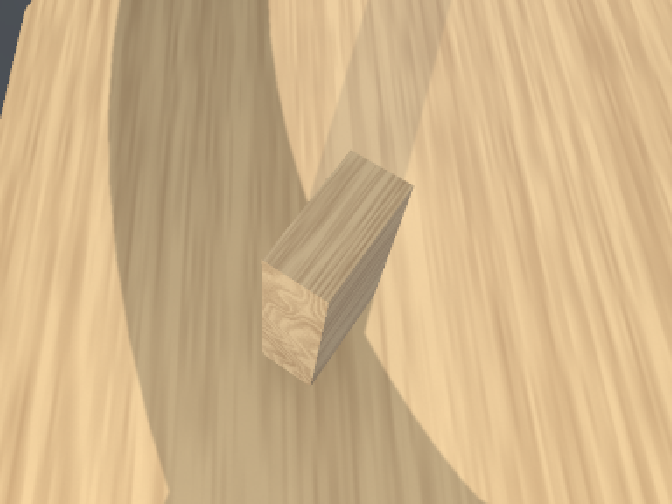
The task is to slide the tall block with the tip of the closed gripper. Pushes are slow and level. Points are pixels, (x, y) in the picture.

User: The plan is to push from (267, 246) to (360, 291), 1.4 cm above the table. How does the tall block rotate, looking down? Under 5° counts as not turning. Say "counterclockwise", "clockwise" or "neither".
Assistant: clockwise
